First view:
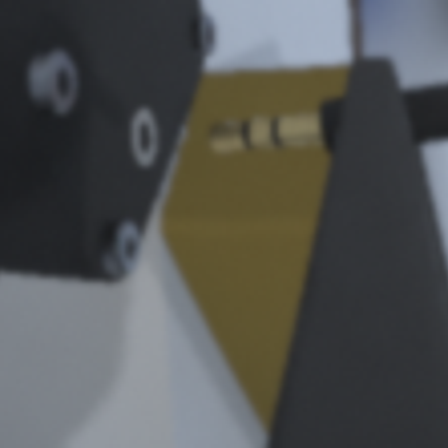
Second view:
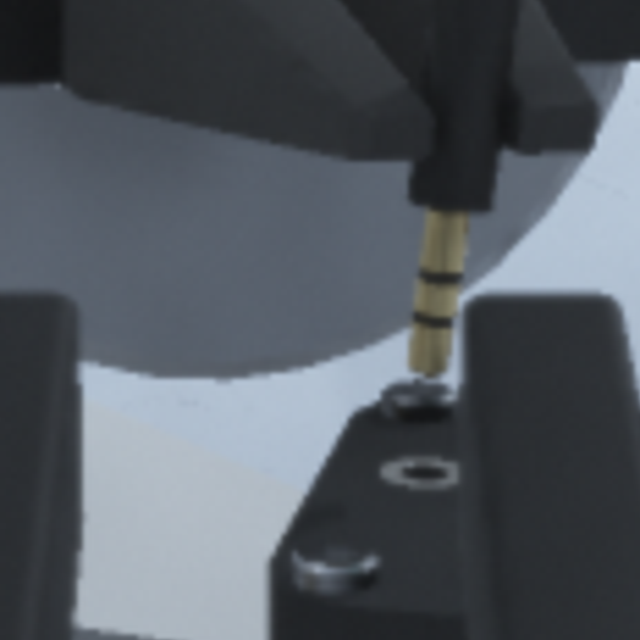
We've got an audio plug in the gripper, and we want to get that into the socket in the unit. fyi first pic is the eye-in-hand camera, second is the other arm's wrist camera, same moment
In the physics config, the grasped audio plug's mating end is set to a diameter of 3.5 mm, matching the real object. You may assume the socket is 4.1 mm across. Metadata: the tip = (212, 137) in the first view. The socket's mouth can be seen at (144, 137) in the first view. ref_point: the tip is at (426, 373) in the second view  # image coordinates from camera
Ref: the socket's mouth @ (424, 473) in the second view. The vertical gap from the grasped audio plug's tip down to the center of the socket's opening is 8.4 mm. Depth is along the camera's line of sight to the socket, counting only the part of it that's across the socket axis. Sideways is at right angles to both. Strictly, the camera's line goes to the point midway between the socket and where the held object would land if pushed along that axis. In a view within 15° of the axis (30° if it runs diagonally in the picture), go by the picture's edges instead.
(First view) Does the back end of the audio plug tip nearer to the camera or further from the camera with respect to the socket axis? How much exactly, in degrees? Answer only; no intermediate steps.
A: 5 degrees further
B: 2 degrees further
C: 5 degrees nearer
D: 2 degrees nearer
C
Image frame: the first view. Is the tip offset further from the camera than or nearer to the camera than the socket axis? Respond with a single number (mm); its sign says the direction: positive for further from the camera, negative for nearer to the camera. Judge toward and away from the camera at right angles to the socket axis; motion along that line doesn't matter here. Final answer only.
0.2
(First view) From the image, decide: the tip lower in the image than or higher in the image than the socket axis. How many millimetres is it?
0.0 mm
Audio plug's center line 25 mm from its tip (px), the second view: (468, 66)
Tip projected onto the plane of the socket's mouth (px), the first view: (144, 137)
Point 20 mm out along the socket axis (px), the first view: (310, 134)
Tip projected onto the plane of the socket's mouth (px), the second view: (423, 473)
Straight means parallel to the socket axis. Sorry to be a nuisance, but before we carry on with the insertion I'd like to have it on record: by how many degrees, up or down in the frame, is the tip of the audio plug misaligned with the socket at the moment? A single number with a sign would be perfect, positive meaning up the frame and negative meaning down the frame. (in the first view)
-3°
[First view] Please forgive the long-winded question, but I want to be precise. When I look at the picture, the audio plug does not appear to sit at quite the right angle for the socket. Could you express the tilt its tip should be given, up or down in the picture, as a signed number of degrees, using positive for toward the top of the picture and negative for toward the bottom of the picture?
+3°
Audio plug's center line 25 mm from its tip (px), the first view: (424, 115)
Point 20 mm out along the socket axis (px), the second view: (433, 232)
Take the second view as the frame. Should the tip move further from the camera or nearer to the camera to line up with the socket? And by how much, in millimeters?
Further, 0.1 mm
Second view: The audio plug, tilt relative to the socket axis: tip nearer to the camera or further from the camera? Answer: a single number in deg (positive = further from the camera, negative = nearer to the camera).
-1
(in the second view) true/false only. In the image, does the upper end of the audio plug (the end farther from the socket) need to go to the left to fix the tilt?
true
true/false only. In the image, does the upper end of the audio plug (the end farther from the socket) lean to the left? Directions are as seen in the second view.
false
